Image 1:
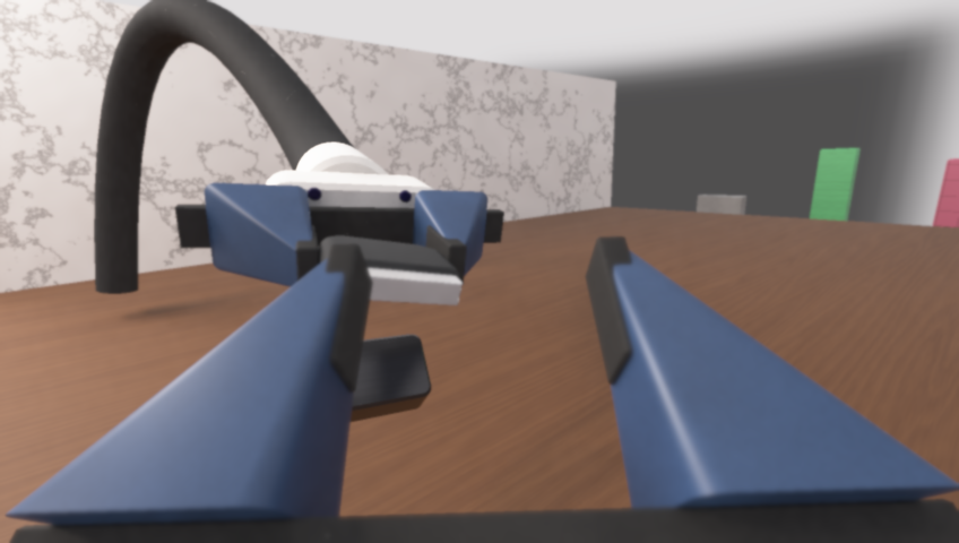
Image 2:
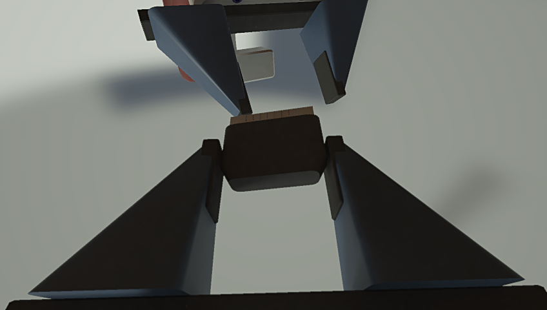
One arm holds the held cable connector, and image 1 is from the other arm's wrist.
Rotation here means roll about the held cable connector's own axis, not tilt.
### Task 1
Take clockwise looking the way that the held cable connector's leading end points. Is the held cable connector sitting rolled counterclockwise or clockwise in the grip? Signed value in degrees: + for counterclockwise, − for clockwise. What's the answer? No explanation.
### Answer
8
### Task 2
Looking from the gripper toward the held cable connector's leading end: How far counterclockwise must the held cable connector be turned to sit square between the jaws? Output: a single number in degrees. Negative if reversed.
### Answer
-8
